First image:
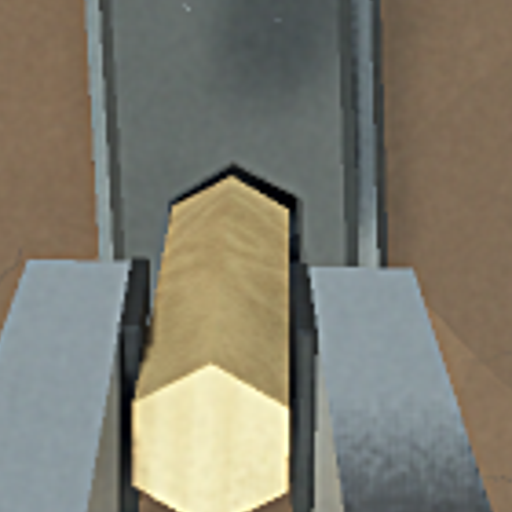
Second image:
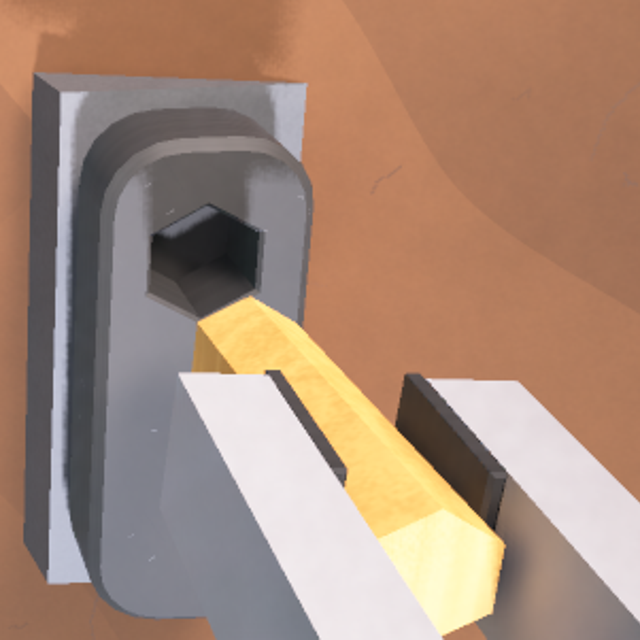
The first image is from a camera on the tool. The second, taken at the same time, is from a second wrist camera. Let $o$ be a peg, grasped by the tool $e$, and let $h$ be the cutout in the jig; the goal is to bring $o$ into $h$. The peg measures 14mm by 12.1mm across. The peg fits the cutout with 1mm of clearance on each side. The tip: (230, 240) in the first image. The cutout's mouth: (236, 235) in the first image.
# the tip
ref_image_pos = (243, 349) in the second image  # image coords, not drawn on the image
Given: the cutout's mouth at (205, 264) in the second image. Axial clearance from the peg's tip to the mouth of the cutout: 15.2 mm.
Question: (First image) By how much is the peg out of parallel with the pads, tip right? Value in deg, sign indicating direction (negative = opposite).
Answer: 2
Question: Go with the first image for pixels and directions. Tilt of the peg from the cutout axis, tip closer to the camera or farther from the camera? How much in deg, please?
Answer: 2° closer
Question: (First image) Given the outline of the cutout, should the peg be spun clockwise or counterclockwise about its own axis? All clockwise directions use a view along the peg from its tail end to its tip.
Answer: Counterclockwise
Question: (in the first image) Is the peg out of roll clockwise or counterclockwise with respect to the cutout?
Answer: Clockwise
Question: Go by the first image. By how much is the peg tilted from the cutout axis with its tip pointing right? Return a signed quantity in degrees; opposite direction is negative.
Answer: 1
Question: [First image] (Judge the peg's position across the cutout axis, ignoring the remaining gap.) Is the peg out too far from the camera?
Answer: No
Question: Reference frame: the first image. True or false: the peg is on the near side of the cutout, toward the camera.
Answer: True
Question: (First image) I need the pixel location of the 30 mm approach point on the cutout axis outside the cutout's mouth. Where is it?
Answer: (232, 335)
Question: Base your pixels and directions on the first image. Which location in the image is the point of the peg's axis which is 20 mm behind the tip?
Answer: (223, 316)
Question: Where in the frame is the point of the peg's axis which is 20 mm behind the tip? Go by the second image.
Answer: (310, 430)
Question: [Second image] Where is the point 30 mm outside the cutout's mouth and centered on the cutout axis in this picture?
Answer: (288, 374)
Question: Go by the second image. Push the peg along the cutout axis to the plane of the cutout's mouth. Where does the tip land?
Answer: (205, 295)
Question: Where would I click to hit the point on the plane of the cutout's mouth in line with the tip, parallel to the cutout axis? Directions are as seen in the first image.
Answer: (232, 196)
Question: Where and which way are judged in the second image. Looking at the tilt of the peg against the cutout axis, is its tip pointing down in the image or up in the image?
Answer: Down
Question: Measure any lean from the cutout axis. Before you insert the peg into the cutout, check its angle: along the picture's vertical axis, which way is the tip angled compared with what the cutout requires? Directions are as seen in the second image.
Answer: Down
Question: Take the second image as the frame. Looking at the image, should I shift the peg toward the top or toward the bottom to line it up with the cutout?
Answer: Shift it toward the top of the image.
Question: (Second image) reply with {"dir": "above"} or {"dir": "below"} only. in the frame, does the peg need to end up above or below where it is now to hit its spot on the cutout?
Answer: {"dir": "above"}
